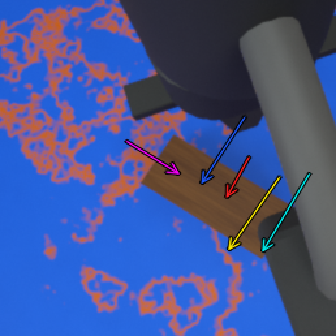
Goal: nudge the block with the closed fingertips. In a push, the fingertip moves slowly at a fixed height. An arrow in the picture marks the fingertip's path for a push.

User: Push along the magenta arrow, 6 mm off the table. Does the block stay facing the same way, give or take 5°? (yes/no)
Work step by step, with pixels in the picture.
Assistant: The push goes from [126, 141] to [178, 173].
In the picture, it goes mostly right.
The center of mass is at [218, 197].
The push's line passes through the center of mass.
Pushing right, through the center of mass, slides it with almost no turn.
Answer: yes
